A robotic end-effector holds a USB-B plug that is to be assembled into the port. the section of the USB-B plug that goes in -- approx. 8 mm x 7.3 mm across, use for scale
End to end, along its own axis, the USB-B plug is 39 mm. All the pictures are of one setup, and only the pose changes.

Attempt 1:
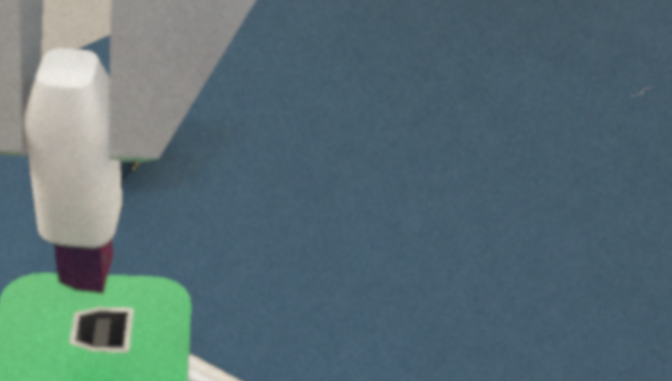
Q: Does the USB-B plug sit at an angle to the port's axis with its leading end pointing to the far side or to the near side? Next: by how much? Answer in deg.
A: 9 degrees to the far side
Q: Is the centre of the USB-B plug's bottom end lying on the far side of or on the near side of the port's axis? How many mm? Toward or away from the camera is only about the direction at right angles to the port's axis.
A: 1 mm to the far side
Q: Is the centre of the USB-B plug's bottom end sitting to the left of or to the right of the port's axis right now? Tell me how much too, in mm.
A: 2 mm left
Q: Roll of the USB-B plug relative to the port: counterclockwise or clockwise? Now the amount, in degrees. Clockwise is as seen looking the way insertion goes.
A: 5 degrees clockwise
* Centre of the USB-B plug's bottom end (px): (85, 272)
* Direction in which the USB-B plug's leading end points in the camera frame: [0.01, 0.65, 0.76]

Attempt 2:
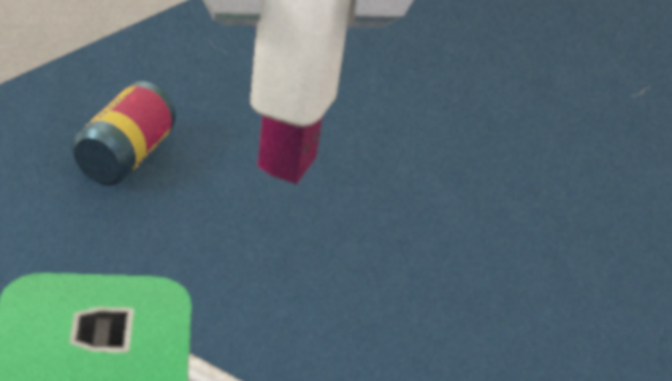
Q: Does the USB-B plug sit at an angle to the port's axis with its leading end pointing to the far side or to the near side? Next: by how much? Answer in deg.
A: 3 degrees to the far side
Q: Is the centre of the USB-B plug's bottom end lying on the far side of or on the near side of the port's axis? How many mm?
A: 18 mm to the far side
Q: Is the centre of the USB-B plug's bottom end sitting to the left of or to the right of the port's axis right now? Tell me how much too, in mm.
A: 29 mm right
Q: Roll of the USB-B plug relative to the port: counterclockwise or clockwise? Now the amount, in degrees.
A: 25 degrees clockwise
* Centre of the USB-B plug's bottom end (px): (285, 165)
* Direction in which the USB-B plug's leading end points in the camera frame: [-0.01, 0.72, 0.69]
